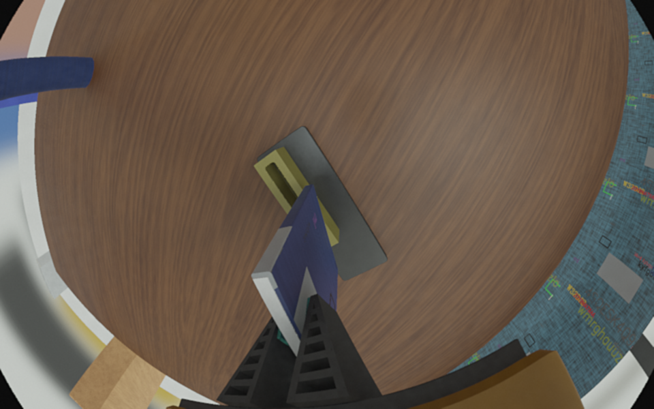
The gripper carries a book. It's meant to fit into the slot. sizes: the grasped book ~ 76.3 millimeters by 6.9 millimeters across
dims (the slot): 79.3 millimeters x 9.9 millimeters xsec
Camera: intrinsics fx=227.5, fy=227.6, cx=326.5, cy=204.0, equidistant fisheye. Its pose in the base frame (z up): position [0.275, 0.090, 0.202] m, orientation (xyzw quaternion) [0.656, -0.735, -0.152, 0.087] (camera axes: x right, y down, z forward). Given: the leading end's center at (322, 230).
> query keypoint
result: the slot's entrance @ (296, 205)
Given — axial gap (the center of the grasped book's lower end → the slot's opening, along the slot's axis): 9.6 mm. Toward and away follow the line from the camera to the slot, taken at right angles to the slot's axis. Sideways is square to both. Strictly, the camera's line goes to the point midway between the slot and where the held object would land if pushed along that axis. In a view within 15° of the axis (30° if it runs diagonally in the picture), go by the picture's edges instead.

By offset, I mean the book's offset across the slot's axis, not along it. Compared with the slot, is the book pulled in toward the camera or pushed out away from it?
Pushed out
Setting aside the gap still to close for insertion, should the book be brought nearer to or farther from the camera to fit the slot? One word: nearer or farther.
nearer
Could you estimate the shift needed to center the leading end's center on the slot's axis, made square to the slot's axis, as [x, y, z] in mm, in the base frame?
[19.6, 19.2, 0.0]
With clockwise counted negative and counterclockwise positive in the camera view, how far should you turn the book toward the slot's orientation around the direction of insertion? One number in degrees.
+18°
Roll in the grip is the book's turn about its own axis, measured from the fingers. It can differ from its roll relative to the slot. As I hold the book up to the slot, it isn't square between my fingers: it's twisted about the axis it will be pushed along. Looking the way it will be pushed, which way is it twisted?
Clockwise
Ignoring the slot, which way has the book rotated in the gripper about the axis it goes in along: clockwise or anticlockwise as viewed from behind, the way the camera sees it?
clockwise
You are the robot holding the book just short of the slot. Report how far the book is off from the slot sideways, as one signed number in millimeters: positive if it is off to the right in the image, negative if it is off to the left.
+26 mm
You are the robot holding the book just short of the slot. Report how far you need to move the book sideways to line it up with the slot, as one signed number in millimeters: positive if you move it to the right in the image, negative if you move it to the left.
-26 mm
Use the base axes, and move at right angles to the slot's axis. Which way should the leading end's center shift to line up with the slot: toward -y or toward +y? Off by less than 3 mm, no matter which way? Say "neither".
+y
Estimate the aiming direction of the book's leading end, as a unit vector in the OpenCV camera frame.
[0.06, -0.31, 0.95]
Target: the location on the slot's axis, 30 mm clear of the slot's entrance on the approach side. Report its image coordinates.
(288, 220)
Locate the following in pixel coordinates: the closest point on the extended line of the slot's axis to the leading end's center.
(294, 209)
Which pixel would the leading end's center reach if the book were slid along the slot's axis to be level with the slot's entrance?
(323, 225)
